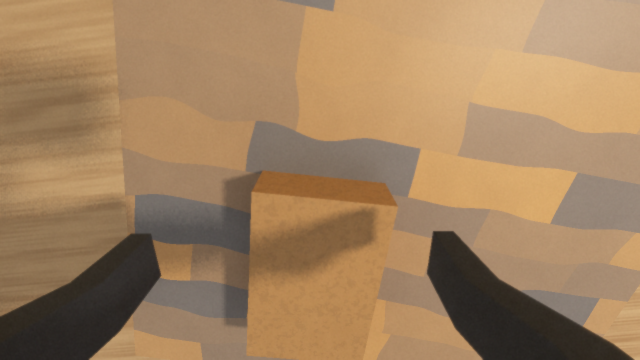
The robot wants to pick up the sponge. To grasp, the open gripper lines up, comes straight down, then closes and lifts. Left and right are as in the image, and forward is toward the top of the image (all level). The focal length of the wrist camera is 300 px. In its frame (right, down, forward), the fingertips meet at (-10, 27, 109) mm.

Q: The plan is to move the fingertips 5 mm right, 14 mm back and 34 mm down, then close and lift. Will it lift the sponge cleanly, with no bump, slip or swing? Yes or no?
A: Yes

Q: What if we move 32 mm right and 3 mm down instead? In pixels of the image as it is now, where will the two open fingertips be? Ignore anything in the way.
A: (246, 251) and (513, 248)

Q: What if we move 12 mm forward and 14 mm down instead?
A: (168, 206) and (421, 204)

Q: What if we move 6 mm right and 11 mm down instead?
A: (185, 237) and (435, 235)

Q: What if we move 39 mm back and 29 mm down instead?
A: (201, 287) and (399, 285)
